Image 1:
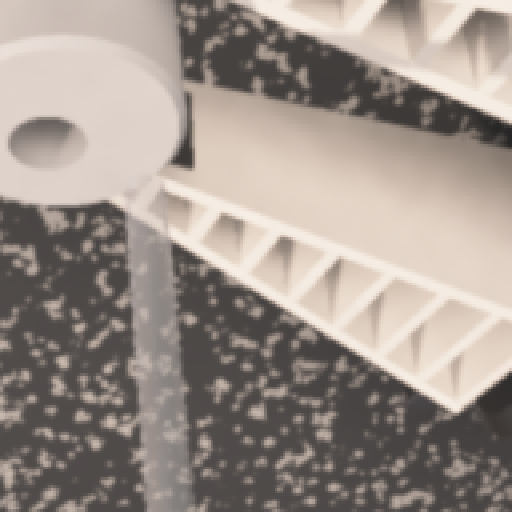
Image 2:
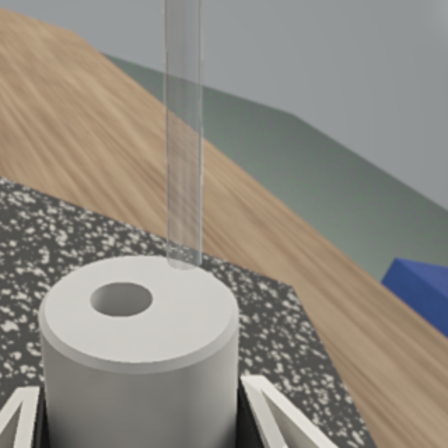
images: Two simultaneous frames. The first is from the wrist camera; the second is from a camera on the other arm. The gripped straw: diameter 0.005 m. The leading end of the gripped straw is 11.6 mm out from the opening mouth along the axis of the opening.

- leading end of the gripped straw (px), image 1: [144, 187]
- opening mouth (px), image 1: [47, 143]
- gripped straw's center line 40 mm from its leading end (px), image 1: [168, 483]
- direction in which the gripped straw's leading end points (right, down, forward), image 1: [-0.07, -0.86, 0.50]
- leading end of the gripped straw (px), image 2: [184, 261]
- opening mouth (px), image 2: [121, 298]
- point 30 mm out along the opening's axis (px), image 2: [114, 124]
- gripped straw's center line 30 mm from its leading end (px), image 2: [183, 57]
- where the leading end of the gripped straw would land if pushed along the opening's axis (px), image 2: [184, 329]
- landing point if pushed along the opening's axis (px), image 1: [139, 115]

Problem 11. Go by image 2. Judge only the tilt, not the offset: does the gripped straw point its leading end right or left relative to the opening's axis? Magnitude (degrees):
0 degrees

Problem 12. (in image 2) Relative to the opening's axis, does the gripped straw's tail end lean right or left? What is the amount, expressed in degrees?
0 degrees

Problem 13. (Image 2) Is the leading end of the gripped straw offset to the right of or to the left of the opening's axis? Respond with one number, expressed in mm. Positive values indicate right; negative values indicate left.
9.8

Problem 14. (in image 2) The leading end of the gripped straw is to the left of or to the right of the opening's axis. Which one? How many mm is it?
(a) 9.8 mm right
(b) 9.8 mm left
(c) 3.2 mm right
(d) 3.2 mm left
a

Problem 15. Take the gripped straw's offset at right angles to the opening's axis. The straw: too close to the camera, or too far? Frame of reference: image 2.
Too close
